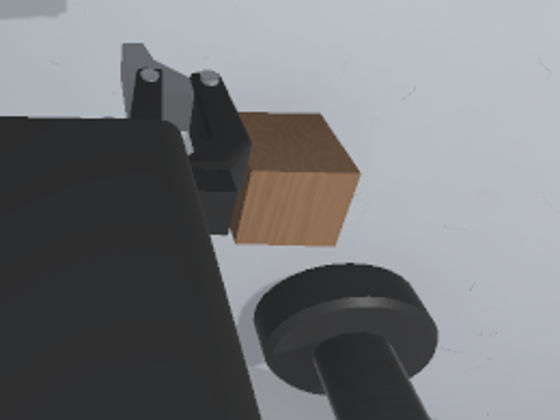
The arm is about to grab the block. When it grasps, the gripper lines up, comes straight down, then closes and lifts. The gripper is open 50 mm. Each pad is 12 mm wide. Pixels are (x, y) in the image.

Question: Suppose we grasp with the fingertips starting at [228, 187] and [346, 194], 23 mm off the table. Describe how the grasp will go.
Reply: It's held firmly, and lifts cleanly.
